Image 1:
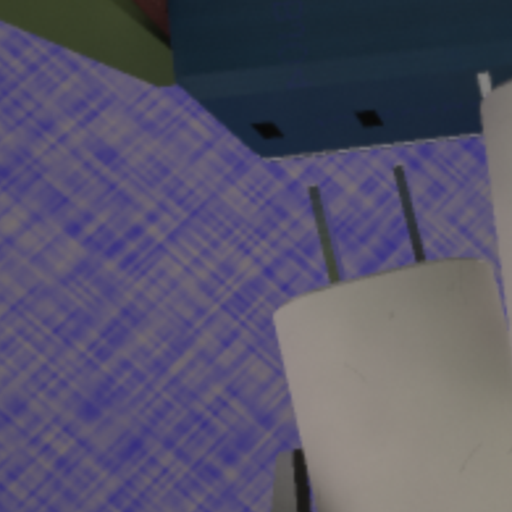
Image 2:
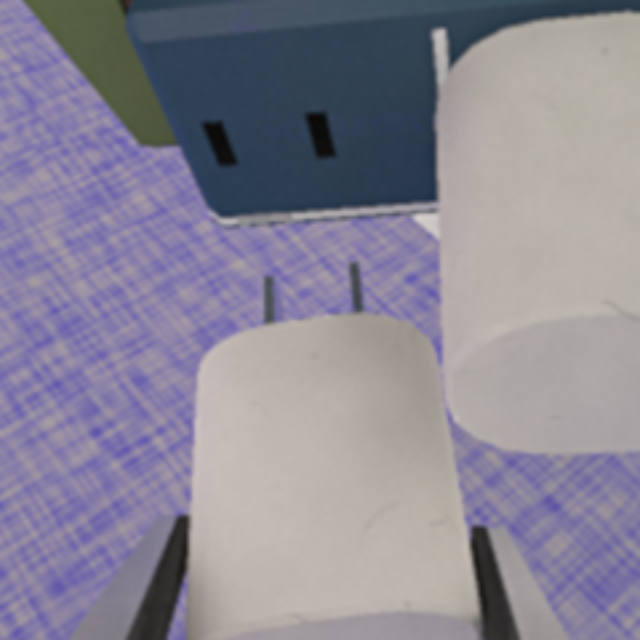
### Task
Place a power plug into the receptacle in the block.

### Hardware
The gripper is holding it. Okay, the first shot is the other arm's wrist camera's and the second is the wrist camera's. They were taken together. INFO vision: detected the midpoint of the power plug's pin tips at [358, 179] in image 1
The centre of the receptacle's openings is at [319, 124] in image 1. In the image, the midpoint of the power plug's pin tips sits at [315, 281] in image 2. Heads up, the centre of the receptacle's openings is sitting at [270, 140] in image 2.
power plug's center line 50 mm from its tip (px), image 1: [437, 503]
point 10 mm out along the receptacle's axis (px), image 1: [327, 201]
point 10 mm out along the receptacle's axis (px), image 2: [262, 200]
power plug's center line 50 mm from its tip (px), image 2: [335, 610]
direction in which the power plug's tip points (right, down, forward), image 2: [-0.10, -0.79, 0.60]
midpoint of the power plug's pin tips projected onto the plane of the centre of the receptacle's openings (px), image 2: [315, 275]
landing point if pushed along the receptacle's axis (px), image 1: [357, 172]
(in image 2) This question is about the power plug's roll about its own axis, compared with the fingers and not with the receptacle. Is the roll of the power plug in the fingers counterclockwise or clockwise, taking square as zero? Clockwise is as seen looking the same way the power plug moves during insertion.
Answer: counterclockwise
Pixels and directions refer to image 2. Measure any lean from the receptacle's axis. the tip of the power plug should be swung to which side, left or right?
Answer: right
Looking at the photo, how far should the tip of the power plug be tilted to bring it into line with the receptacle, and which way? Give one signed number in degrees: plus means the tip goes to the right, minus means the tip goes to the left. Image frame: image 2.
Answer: 6°
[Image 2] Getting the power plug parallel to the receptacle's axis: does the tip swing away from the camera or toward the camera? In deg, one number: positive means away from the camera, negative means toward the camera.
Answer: -5
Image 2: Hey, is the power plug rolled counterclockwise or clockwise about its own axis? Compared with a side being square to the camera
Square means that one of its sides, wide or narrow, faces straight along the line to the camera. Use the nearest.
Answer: counterclockwise
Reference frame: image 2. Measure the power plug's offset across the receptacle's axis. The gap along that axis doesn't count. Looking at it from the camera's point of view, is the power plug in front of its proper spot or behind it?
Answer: behind
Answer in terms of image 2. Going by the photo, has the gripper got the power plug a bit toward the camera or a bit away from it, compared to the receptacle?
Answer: A bit away from the camera, 26.1 mm.
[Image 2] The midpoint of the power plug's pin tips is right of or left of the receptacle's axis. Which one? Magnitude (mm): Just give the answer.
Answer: right, 7.8 mm
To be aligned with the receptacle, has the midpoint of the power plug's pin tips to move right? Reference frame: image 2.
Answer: no
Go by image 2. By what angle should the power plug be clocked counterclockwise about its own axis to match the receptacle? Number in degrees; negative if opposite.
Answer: 0
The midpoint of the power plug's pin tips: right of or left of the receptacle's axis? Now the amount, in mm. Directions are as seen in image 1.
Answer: right, 4.4 mm
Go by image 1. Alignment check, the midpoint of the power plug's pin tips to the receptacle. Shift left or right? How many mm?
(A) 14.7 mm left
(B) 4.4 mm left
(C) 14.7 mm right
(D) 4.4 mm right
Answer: B
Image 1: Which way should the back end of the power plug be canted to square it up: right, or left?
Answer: It should be canted left.
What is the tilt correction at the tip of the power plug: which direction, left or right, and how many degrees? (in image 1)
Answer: Right, 6°
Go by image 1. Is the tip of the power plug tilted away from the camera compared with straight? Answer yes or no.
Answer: yes
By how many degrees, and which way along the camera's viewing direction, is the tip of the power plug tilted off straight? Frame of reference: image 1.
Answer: 4° away from the camera
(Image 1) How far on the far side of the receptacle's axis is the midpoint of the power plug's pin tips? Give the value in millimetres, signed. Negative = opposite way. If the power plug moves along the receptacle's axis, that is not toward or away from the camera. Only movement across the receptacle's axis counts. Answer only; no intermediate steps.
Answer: 26.9
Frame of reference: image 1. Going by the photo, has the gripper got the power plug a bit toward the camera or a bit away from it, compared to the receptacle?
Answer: A bit away from the camera, 26.9 mm.
